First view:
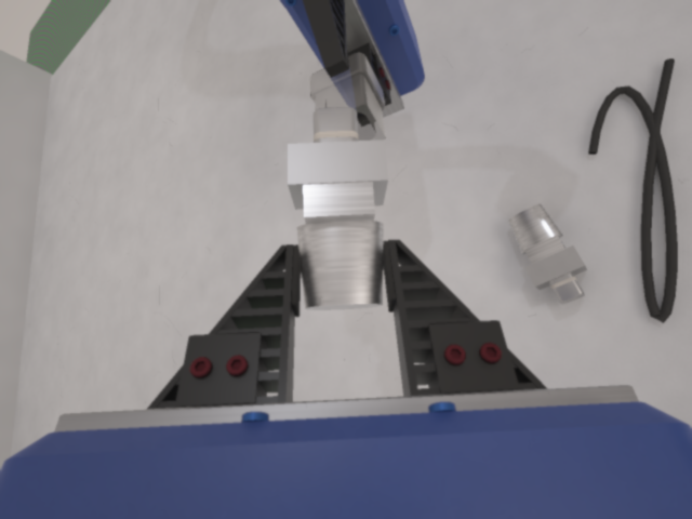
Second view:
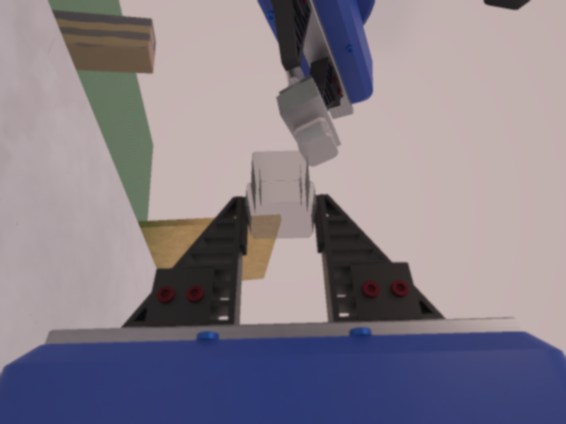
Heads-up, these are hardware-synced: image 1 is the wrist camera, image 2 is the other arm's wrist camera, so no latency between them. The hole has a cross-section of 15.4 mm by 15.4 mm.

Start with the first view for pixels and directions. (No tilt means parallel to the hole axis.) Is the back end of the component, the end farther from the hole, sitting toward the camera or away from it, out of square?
Away from it
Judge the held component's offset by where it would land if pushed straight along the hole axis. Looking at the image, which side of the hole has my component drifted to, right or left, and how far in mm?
Left, 5 mm
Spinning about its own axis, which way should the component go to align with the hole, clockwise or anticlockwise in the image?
It should go anticlockwise.
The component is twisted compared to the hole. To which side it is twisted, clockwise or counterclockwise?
Clockwise
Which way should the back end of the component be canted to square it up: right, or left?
It should be canted right.
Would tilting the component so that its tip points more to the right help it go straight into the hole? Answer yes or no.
no
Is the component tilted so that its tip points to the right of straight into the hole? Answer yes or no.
yes
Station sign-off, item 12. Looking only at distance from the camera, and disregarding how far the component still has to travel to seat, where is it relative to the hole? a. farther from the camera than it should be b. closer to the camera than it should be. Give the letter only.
b
